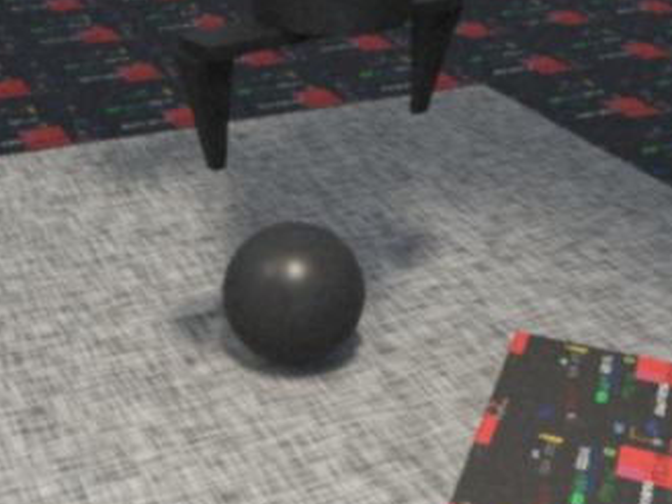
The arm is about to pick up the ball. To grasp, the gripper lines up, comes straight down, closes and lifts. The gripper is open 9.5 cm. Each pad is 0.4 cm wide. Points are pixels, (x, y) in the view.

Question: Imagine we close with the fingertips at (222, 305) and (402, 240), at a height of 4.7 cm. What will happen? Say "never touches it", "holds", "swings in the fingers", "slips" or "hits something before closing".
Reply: slips
